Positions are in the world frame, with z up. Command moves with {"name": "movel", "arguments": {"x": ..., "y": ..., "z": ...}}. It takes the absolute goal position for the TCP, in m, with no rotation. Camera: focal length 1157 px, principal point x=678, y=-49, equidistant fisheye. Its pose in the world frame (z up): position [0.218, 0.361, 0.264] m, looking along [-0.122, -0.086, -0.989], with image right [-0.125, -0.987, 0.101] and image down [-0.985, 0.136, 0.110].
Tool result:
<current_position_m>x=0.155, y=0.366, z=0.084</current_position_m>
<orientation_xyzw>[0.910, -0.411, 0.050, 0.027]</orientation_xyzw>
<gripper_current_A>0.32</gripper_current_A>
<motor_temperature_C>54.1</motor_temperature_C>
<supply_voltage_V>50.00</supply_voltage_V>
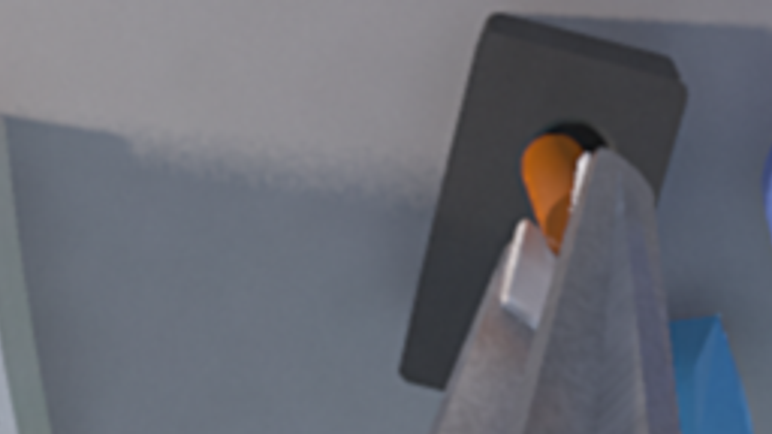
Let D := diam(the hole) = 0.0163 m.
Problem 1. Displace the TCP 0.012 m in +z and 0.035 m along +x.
{"name": "movel", "arguments": {"x": 0.190, "y": 0.366, "z": 0.096}}

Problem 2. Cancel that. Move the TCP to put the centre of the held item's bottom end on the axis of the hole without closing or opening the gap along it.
{"name": "movel", "arguments": {"x": 0.151, "y": 0.363, "z": 0.084}}
